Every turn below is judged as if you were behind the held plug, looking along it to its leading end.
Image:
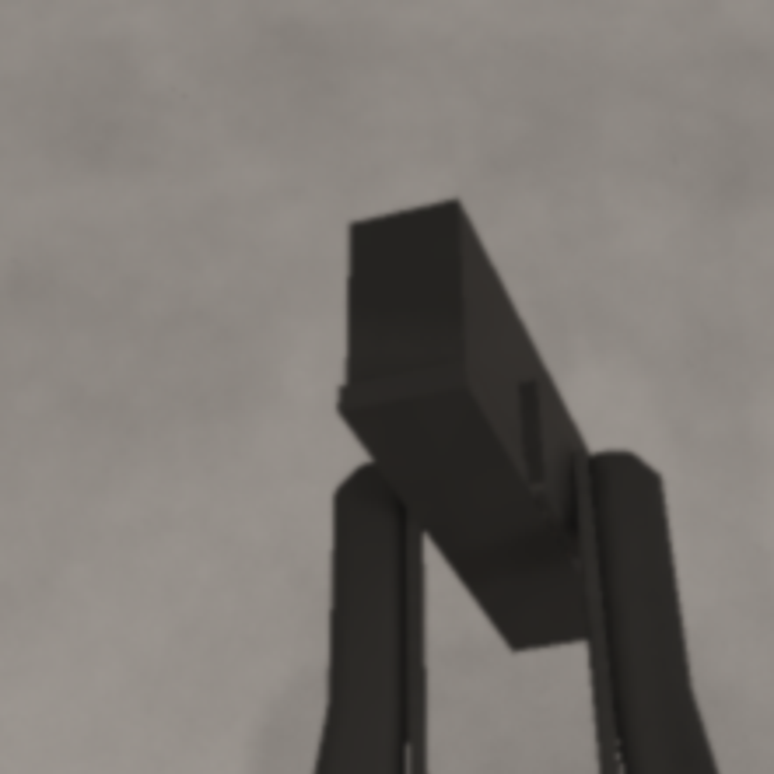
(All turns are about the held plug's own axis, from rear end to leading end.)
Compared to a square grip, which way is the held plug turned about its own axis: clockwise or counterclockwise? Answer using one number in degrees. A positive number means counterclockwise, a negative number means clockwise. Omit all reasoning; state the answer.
15
